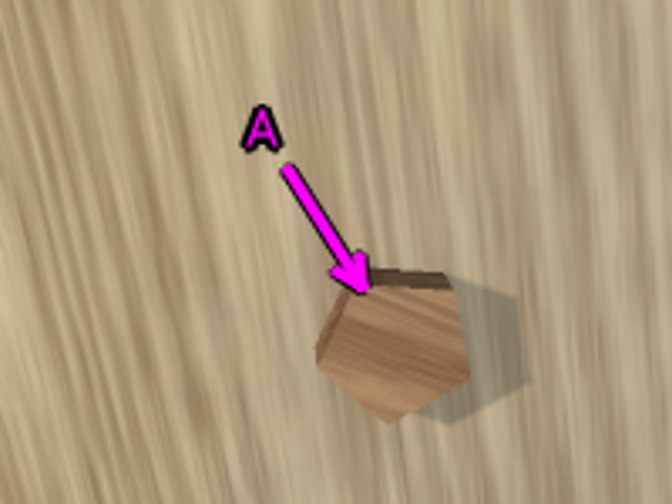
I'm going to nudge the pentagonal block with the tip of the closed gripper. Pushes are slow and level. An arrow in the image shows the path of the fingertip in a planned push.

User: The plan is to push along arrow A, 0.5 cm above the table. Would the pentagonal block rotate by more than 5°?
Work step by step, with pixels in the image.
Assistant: The push goes from (288, 169) to (362, 286).
In the image, it goes mostly down.
The center of mass is at (393, 340). Projected to the push's height, it's at (392, 335).
The push's line passes through the center of mass.
Pushing down, through the center of mass, slides it with almost no turn.
Answer: No
